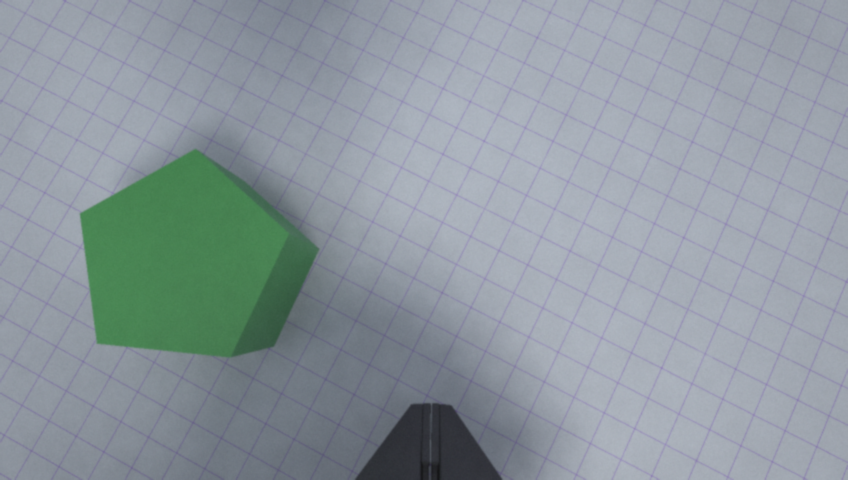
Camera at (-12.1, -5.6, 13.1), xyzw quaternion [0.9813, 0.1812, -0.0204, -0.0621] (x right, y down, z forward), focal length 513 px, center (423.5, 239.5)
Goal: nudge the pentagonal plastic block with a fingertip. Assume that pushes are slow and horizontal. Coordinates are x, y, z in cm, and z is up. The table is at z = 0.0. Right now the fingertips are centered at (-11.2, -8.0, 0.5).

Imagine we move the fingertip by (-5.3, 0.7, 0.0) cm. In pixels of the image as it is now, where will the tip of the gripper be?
(242, 302)

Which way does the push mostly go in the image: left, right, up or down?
left

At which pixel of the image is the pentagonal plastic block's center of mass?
(208, 263)

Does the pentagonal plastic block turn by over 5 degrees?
Yes
